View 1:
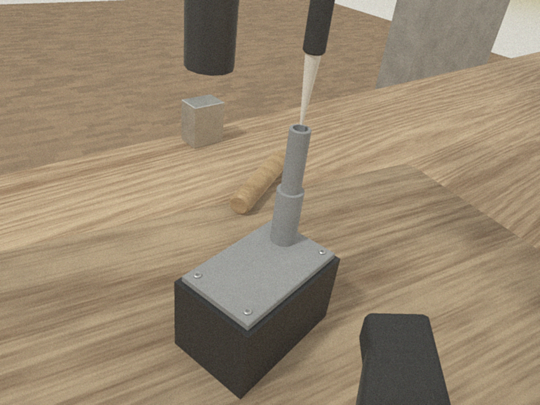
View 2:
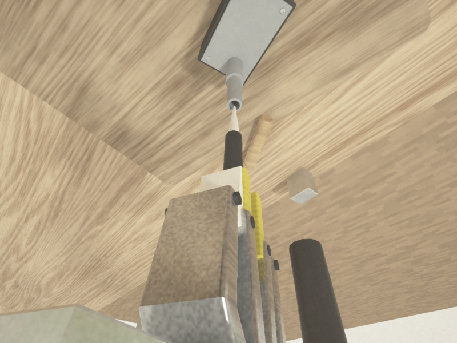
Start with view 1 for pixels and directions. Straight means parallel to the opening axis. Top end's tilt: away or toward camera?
toward

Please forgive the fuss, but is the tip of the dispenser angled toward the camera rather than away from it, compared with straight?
No

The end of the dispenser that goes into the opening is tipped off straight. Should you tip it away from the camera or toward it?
toward
